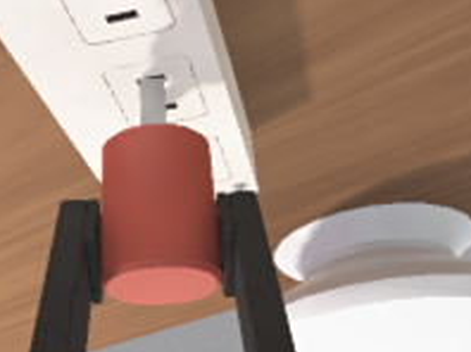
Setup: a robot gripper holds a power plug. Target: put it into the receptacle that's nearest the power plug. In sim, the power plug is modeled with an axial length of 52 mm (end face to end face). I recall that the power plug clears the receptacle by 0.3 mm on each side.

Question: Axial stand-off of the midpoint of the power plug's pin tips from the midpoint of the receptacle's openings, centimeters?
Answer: 0.03 cm

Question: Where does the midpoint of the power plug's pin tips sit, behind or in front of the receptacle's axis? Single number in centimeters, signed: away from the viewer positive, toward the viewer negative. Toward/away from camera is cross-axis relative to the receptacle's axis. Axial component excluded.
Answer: -0.06

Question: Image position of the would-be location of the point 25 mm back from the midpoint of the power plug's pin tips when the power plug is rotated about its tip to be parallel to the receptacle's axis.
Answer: (156, 177)

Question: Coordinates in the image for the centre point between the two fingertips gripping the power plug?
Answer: (159, 228)

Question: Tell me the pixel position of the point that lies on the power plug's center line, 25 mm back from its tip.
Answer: (157, 178)

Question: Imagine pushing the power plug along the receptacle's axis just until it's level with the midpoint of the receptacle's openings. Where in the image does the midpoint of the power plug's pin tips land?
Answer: (152, 93)

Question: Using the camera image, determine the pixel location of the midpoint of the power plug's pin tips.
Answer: (152, 93)

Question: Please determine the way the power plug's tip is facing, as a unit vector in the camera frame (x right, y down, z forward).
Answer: [-0.03, -0.84, 0.54]

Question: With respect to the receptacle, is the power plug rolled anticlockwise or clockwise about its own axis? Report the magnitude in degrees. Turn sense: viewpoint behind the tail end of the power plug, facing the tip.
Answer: 12° clockwise

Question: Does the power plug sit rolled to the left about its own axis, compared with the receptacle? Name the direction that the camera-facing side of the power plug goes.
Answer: No

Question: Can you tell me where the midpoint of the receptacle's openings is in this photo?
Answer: (157, 94)
